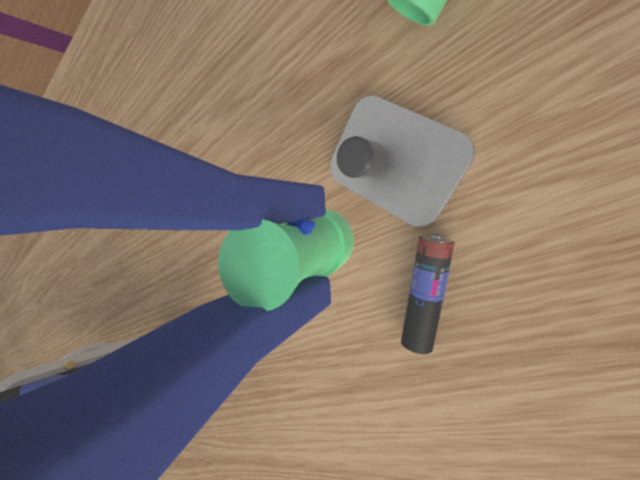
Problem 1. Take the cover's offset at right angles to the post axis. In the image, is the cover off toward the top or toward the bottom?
Bottom

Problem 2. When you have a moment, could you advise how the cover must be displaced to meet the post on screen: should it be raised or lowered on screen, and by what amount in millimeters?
Raised, 29.0 mm

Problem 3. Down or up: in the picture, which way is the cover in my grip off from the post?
down

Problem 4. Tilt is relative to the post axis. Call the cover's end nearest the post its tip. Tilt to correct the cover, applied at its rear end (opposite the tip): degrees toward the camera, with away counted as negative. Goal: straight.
-12°

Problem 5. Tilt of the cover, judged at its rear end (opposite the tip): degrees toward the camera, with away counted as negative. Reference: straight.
12°

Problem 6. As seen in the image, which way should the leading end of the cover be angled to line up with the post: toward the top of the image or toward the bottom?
top

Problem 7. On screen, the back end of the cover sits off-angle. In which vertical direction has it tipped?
Up

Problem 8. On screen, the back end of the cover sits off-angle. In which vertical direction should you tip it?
Down
